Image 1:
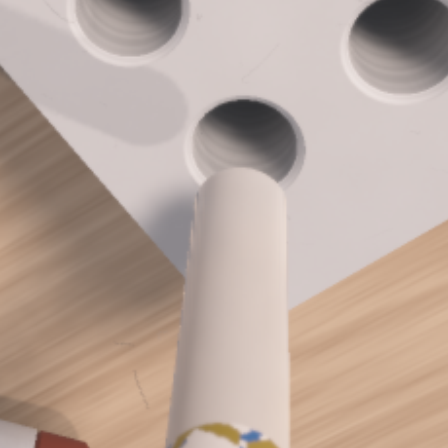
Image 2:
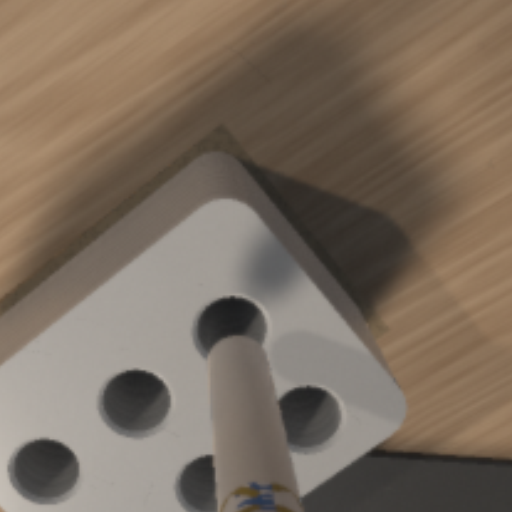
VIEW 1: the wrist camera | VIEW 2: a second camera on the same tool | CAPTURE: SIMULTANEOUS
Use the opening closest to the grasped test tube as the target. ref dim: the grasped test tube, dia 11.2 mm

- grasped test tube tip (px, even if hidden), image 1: (240, 204)
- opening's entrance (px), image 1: (243, 150)
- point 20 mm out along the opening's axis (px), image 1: (240, 225)
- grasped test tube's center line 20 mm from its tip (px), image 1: (235, 293)
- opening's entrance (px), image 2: (232, 331)
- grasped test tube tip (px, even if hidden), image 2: (237, 362)
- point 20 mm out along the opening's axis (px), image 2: (238, 374)
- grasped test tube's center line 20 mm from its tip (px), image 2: (245, 413)
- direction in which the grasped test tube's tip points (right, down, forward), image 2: [0.02, -0.29, 0.96]
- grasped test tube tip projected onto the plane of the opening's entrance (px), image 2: (232, 331)
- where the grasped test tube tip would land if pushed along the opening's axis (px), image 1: (243, 150)
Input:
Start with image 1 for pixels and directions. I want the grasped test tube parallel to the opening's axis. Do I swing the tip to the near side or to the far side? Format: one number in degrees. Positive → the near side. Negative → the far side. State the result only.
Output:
0
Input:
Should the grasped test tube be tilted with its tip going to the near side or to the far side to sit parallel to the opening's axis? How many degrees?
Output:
0 deg
